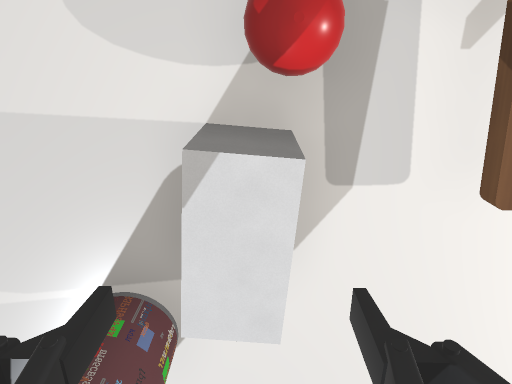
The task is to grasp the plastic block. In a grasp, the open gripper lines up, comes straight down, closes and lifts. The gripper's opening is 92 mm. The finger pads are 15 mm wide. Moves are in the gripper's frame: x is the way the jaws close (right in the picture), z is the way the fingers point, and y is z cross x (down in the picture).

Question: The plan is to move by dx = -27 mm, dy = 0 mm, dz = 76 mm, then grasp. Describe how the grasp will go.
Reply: A finger hits the plastic block on the way in.

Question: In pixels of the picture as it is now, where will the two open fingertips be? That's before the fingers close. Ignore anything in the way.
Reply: (119, 218) and (273, 219)

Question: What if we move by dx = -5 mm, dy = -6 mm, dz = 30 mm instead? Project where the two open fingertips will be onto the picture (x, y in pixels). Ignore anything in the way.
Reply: (127, 248) and (325, 250)

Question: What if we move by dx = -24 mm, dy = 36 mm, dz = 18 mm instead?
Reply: (88, 339) and (282, 341)

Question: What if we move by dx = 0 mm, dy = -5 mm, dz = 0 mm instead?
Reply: (112, 290) and (352, 292)

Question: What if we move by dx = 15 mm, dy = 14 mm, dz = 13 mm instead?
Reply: (164, 310) and (374, 311)
